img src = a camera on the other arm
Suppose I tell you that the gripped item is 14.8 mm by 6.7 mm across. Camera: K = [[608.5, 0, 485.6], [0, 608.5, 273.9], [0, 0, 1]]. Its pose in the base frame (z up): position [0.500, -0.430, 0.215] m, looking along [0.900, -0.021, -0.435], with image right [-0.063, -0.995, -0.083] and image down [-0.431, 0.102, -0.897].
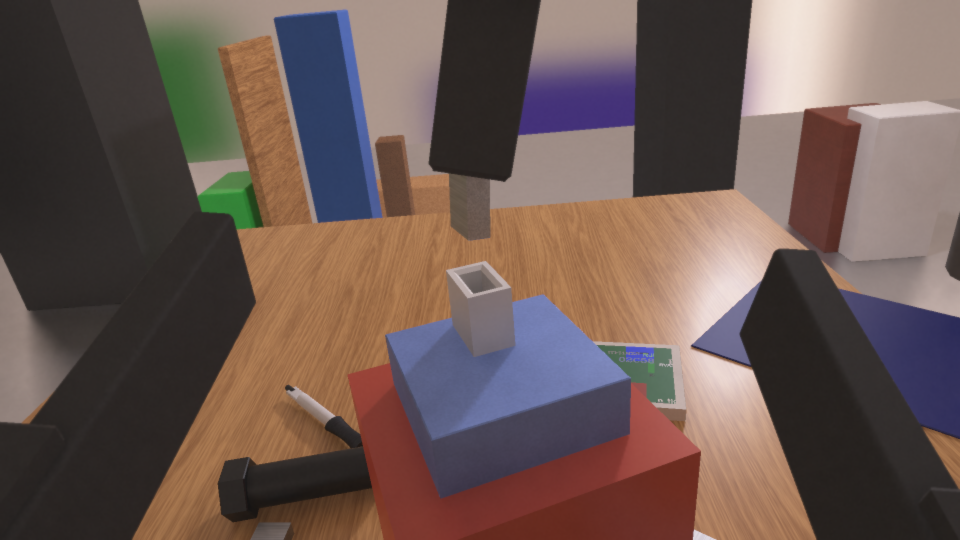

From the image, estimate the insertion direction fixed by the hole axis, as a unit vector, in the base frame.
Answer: [0.00, 0.00, -1.00]
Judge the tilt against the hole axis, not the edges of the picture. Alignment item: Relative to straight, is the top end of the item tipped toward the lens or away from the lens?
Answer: The top end is tipped 5° away from the lens.
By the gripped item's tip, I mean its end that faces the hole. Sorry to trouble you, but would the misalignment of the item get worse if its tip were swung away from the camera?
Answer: No
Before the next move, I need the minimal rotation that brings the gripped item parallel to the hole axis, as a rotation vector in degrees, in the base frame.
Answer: [-4, -5, 0]
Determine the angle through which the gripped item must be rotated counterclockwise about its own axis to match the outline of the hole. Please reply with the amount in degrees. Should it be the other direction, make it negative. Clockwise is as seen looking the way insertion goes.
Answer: -2
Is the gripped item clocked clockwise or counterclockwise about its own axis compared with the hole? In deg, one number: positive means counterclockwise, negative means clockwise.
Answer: 2
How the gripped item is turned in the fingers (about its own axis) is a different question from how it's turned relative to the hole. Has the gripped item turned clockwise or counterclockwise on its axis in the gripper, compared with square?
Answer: counterclockwise
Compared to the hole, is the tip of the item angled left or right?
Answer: Left.
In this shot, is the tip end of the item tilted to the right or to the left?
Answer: It's tilted to the left.
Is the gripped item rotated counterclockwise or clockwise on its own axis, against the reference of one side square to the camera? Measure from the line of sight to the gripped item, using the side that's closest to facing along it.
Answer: counterclockwise
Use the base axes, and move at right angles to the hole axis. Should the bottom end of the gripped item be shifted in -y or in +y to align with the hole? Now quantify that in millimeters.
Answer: -y, 0.8 mm
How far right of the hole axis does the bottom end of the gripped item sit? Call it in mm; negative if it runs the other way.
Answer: -0.8
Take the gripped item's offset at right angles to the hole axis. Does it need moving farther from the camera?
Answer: Yes.
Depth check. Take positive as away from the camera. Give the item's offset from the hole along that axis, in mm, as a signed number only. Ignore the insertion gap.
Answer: -8.4
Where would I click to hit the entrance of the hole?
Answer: (477, 278)
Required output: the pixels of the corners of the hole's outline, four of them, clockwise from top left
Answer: (457, 271), (480, 266), (497, 285), (474, 291)
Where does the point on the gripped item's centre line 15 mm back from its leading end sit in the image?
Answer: (468, 181)
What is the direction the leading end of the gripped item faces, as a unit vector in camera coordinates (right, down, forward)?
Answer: [0.02, 0.93, 0.36]
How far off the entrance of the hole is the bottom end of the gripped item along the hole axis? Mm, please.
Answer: 19.1 mm
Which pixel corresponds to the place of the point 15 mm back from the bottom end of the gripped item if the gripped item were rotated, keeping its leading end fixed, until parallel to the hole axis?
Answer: (464, 182)
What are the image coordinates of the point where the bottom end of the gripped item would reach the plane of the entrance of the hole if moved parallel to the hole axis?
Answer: (476, 290)
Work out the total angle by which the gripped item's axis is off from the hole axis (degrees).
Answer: 6°
